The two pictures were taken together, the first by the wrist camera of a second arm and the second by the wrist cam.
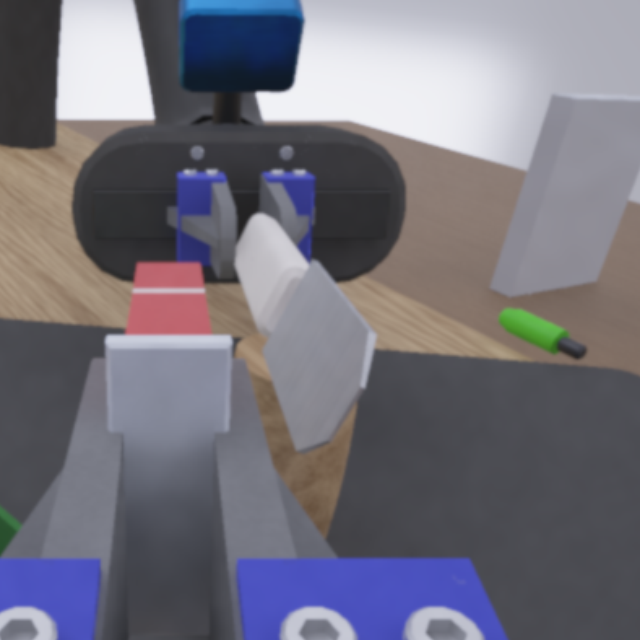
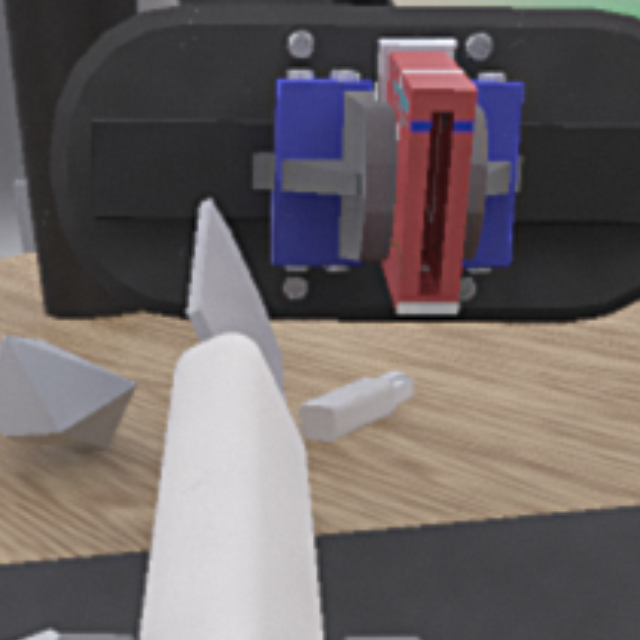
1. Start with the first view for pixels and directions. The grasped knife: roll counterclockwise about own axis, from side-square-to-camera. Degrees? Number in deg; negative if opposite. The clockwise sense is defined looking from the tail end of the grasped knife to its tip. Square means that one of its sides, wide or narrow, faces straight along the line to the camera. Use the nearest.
-35.0
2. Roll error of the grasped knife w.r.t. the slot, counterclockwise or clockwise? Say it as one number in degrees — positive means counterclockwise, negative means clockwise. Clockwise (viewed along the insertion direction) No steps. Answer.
+25.4
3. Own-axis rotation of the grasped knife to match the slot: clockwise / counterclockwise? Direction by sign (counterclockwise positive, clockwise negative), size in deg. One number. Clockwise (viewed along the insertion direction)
-25.4
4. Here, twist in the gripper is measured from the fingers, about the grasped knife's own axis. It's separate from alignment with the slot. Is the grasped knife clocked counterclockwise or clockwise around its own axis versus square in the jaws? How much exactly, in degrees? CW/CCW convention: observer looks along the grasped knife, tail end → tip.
Counterclockwise, 25.4°
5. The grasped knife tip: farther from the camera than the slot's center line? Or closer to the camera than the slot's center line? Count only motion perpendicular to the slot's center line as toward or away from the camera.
Farther
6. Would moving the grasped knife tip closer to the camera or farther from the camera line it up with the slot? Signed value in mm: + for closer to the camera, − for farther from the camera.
+16
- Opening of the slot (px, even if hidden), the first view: (168, 365)
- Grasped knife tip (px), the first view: (345, 414)
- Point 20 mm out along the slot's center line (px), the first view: (168, 325)
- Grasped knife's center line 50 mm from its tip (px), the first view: (295, 319)
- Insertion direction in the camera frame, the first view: [0.00, 0.37, -0.93]
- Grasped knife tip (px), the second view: (242, 264)
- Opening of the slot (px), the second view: (435, 206)
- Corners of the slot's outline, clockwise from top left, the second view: (431, 111), (454, 111), (439, 295), (418, 294)
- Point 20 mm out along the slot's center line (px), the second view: (453, 241)
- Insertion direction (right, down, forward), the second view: [0.00, -0.52, 0.86]
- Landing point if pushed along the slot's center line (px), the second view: (242, 263)
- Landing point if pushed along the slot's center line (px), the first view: (346, 416)
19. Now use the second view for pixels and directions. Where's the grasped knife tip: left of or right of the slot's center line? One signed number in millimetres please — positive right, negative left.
-28
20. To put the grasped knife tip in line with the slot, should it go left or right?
Right
